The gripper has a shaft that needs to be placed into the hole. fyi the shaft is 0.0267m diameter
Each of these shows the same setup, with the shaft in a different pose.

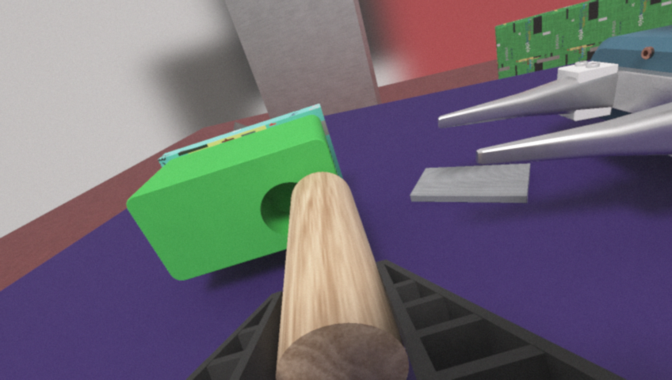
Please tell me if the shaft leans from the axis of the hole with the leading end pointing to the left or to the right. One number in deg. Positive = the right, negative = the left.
1
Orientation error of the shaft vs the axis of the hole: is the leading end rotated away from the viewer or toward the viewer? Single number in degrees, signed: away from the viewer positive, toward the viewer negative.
2
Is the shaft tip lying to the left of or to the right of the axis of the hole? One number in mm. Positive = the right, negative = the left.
13.6
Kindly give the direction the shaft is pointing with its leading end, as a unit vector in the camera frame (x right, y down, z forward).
[-0.08, -0.38, 0.92]
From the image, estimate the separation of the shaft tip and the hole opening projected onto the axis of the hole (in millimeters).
1.8 mm

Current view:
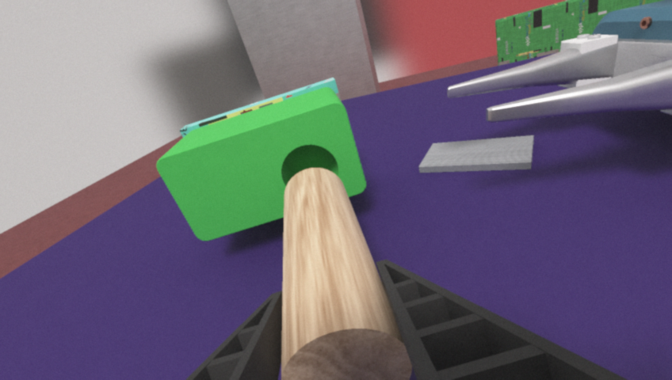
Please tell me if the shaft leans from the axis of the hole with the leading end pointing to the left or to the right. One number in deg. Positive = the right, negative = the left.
-2
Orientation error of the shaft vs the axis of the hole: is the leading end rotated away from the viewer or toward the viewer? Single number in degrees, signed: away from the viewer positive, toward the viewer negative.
0
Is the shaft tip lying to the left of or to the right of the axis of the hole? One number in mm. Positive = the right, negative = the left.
1.1
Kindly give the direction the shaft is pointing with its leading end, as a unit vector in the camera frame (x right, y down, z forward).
[-0.13, -0.42, 0.90]
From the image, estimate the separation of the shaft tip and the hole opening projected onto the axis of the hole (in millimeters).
16.6 mm

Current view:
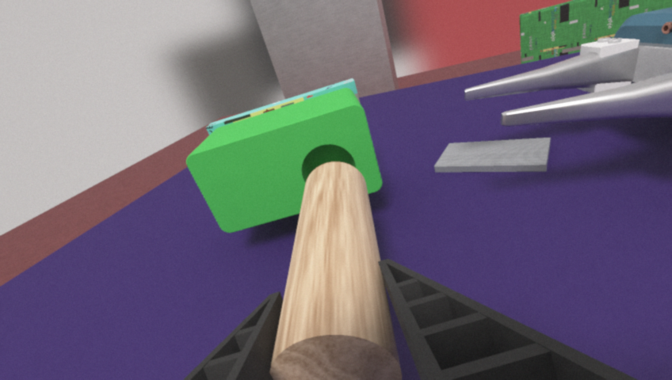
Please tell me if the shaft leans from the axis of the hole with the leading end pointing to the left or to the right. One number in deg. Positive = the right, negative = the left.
3
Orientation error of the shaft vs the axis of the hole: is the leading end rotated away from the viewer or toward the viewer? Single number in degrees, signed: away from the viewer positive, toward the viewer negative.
-1
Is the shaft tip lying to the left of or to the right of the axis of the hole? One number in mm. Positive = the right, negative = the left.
2.2
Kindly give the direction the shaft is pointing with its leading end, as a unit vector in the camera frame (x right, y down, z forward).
[0.01, -0.45, 0.89]
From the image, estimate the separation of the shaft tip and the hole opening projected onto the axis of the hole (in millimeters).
23.6 mm

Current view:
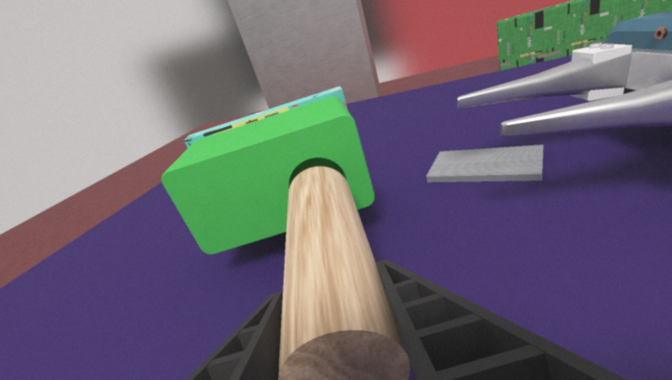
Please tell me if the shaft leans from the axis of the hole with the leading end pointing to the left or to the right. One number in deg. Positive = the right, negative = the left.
0
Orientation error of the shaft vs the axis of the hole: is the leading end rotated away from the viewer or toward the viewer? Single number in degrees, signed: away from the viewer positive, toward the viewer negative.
0
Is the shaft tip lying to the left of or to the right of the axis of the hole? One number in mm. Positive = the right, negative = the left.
0.0
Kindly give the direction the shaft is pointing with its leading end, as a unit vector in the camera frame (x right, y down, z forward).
[-0.10, -0.42, 0.90]
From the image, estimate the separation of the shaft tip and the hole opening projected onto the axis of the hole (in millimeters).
10.8 mm
